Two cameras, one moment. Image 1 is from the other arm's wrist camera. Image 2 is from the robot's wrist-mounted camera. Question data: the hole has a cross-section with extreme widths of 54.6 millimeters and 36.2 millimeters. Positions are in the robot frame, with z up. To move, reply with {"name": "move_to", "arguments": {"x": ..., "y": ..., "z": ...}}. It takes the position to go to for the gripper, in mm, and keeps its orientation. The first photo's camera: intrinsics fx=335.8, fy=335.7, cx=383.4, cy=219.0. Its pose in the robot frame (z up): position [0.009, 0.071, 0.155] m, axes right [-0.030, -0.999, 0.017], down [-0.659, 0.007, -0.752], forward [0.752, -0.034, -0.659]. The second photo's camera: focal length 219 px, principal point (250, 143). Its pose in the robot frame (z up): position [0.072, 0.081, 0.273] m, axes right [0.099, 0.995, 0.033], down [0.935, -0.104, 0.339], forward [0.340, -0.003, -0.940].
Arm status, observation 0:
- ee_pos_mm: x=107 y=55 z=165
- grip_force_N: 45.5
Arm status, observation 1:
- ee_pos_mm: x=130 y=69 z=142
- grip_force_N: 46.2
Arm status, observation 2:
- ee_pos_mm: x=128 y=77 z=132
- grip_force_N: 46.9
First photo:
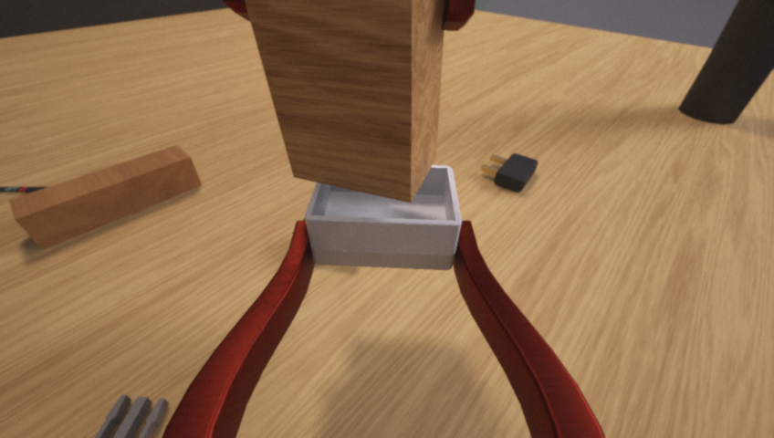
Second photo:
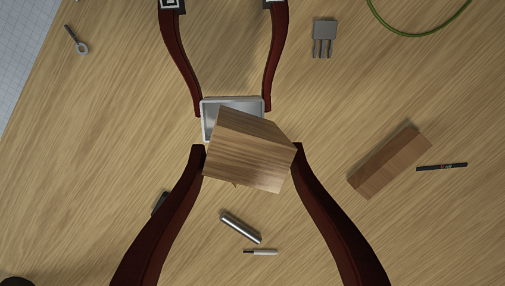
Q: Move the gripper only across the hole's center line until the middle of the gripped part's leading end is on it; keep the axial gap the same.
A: {"name": "move_to", "arguments": {"x": 121, "y": 69, "z": 132}}

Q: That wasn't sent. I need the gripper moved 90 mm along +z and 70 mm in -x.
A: {"name": "move_to", "arguments": {"x": 58, "y": 77, "z": 222}}

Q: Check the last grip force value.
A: 46.9 N

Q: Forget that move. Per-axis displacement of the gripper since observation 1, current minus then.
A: x=-2 y=8 z=-10
